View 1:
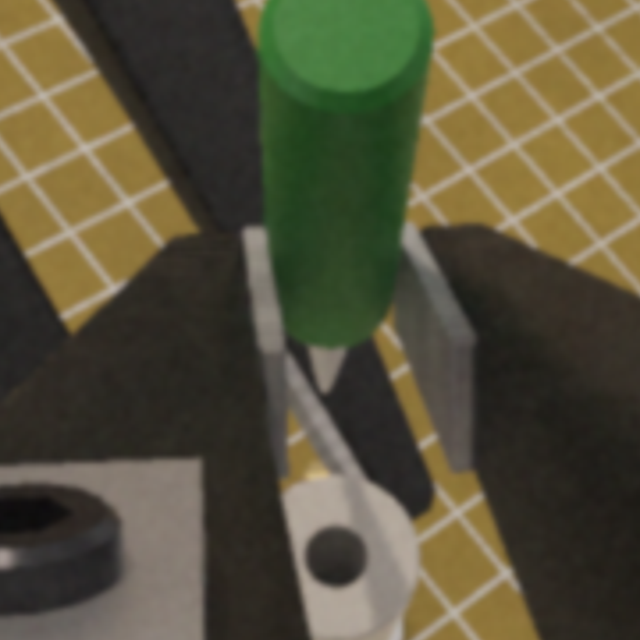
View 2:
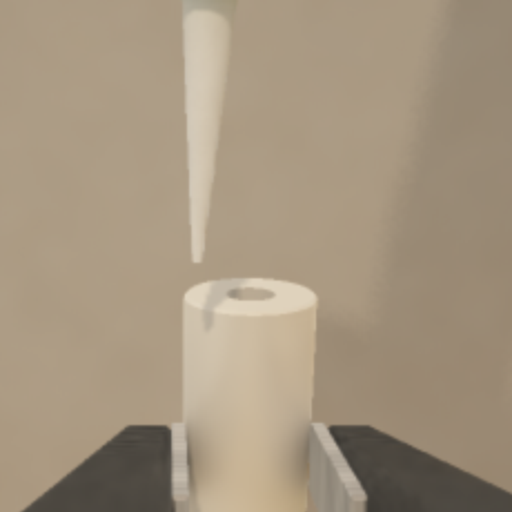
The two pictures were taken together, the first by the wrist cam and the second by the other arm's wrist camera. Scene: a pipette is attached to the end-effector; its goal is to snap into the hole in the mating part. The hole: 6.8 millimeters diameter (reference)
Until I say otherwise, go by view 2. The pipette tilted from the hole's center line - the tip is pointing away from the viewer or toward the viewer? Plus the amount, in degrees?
0°
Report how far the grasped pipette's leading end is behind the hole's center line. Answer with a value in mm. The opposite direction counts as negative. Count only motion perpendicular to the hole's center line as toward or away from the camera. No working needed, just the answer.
-15.1
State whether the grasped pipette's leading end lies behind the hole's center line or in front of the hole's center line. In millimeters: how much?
in front, 15.1 mm
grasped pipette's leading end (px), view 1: (325, 386)
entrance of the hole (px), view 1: (336, 556)
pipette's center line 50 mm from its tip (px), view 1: (335, 213)
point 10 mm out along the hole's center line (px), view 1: (341, 536)
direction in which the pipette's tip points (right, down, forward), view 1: [0.04, 0.32, 0.95]
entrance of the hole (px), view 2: (250, 294)
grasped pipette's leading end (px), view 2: (197, 261)
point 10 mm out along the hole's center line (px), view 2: (252, 219)
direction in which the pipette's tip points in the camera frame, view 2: [-0.04, 0.92, 0.38]
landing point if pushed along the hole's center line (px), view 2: (197, 325)
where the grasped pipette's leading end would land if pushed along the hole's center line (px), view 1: (321, 407)
